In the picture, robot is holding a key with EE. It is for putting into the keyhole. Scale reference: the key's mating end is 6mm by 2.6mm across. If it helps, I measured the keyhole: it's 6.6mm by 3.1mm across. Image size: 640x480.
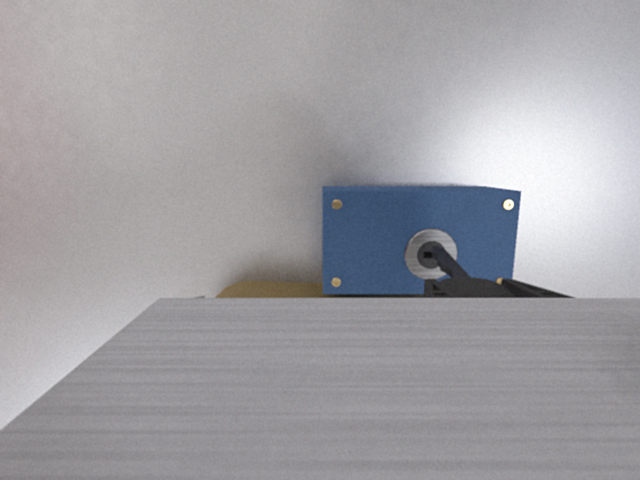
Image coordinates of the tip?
[434, 249]
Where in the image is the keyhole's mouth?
[431, 255]
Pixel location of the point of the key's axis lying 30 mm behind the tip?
[462, 283]
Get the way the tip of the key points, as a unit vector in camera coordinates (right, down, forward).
[-0.01, -0.33, 0.94]
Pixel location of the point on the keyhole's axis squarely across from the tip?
[437, 259]
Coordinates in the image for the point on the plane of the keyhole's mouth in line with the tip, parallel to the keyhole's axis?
[428, 244]
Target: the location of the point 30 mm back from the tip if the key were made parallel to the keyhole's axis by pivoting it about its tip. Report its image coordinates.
[462, 270]
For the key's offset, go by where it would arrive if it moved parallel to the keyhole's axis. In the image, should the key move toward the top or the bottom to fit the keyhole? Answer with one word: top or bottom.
bottom
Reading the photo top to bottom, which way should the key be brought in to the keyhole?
Toward the bottom
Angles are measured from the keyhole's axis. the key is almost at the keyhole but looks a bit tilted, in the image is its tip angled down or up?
its tip is angled up.
